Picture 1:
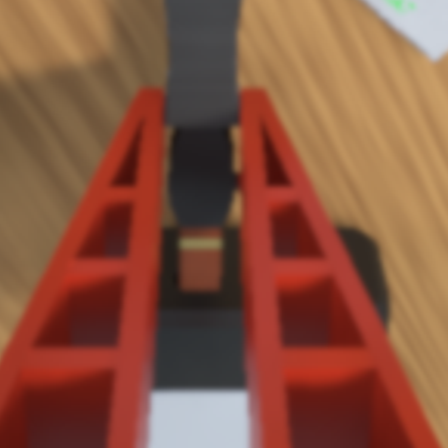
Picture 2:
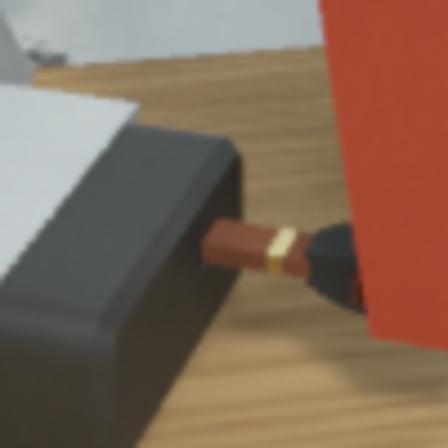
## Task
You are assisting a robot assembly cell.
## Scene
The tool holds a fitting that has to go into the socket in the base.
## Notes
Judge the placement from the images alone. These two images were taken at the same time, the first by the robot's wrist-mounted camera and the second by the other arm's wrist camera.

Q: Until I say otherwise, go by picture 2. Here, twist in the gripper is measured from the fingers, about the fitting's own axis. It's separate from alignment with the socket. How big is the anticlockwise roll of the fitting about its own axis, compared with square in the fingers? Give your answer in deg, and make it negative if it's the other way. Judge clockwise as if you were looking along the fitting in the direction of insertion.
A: 0
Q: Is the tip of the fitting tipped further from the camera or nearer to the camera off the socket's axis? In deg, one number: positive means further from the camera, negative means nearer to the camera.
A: 0
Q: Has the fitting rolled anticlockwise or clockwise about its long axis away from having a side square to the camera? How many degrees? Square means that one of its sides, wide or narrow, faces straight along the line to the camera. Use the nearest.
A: Hard to tell from this view: somewhere between 25 deg anticlockwise and 67 deg anticlockwise. I'd look again from closer, or from another side.
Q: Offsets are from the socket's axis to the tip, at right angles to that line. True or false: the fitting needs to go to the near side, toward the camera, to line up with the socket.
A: False
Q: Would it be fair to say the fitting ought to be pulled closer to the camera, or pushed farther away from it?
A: pushed
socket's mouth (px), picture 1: [192, 277]
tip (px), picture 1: [200, 283]
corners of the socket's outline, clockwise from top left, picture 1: [172, 270], [213, 270], [213, 284], [172, 284]
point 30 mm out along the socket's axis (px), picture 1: [193, 109]
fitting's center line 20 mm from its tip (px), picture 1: [201, 173]
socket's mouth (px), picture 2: [203, 252]
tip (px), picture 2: [210, 240]
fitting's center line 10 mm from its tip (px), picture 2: [294, 253]
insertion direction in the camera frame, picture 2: [-0.96, -0.16, 0.24]
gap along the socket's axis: 1 mm
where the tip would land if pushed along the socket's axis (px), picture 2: [199, 238]
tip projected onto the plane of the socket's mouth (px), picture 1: [200, 290]
